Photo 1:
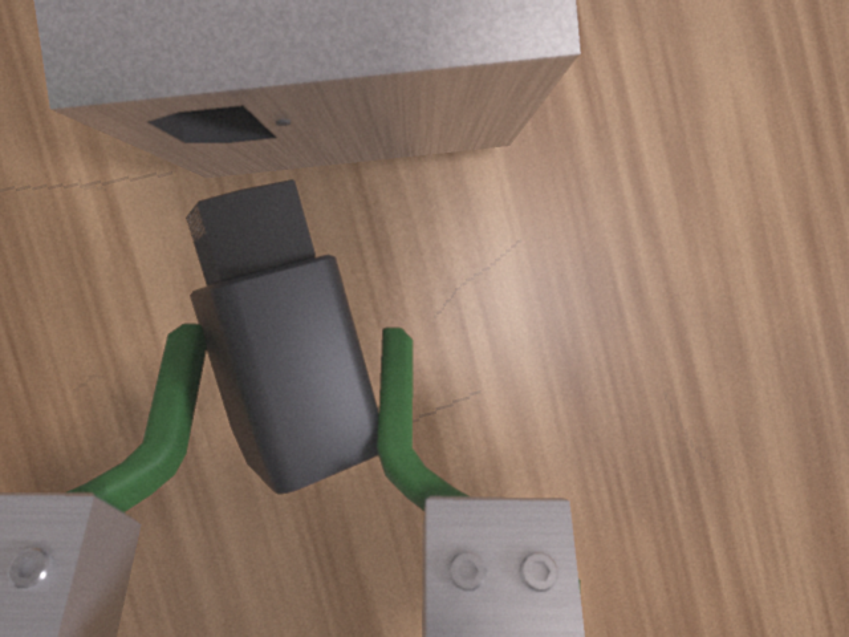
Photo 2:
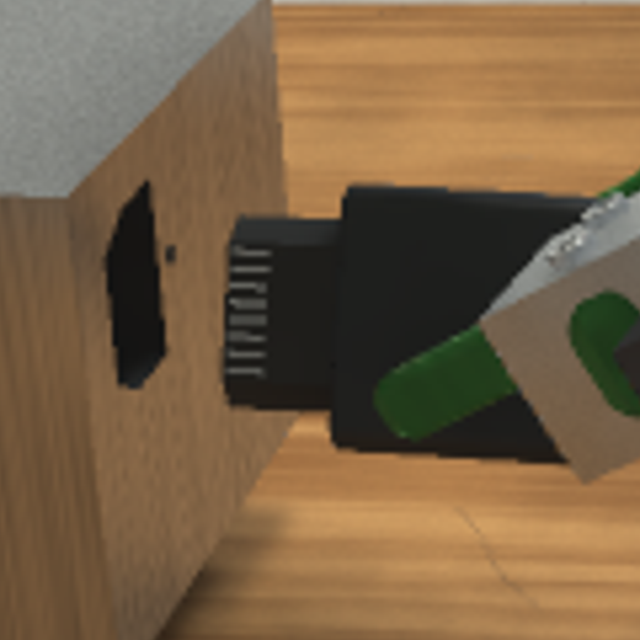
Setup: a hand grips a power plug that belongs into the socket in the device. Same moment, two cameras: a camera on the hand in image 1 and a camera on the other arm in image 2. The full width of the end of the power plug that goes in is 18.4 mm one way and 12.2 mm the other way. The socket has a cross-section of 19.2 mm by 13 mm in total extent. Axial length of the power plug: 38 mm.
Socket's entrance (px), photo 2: [135, 294]
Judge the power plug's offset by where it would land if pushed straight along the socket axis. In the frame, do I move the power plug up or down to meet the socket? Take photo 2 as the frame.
up
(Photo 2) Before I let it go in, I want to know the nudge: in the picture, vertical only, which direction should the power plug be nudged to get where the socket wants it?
Up
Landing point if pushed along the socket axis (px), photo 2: [141, 304]
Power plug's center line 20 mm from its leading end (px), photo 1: [275, 337]
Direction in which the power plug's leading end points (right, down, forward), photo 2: [-0.98, -0.07, 0.19]
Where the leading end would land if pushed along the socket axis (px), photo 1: [226, 130]
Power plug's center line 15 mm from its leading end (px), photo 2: [391, 319]
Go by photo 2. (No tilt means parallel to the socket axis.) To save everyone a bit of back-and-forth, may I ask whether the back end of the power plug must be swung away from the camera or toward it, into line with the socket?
Toward
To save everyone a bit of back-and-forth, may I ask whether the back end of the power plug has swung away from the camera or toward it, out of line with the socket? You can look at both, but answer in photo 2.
Away
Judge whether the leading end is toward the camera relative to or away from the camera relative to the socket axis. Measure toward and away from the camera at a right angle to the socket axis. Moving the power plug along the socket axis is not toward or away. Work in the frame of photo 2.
Away
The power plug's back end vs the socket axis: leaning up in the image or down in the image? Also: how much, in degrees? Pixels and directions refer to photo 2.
Up, 1°
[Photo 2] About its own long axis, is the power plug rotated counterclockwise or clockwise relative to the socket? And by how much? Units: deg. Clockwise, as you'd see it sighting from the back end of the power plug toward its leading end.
Clockwise, 26°
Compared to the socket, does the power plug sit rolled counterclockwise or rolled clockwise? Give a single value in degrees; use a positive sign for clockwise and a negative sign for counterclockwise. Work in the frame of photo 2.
26
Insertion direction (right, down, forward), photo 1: [-0.11, -0.99, -0.08]
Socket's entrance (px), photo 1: [214, 128]
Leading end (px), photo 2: [235, 311]
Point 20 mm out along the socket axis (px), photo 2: [335, 309]
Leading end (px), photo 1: [235, 200]
